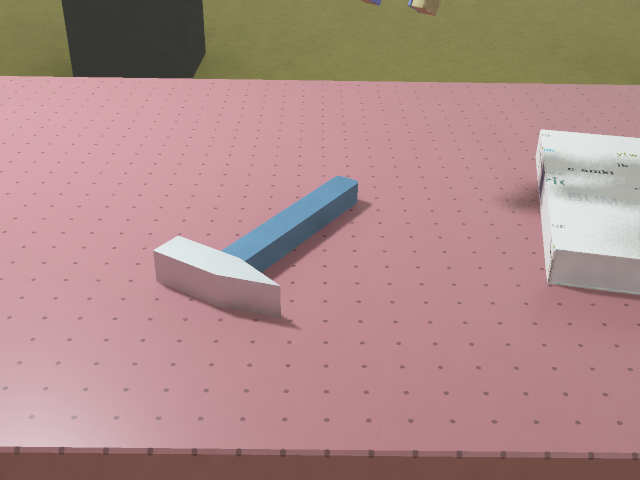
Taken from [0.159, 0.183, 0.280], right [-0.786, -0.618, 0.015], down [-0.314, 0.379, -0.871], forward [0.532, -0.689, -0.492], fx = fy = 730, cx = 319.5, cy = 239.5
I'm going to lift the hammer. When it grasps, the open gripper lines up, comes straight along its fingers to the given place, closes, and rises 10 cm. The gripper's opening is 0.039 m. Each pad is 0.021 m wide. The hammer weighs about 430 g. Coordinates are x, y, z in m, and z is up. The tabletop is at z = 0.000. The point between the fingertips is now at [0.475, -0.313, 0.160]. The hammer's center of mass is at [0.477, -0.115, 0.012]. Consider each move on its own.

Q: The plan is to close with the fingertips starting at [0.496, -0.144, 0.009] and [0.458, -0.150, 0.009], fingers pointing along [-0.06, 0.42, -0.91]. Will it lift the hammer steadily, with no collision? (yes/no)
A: yes

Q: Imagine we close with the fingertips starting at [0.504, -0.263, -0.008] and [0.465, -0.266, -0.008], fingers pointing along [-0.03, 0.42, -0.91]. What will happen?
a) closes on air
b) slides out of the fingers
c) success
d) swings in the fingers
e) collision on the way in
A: e

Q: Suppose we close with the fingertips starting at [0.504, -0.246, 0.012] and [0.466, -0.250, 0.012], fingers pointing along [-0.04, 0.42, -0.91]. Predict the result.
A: It swings in the fingers, since they grip too far from its center of mass.

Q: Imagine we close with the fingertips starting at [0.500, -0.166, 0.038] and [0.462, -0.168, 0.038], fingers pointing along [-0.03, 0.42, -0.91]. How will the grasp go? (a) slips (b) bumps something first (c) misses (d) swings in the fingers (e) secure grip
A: c

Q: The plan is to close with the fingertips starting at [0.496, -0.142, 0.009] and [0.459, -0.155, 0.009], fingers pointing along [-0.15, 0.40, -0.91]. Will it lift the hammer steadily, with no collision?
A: Yes

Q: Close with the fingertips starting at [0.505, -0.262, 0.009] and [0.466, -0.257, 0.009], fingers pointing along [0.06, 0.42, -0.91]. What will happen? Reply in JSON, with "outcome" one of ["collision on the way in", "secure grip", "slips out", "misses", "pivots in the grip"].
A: {"outcome": "pivots in the grip"}

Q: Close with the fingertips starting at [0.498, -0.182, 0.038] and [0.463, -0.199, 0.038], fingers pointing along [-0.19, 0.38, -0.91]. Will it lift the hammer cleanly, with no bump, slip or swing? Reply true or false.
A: false

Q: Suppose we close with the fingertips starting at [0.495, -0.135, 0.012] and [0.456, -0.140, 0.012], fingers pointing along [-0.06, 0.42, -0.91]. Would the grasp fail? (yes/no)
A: no
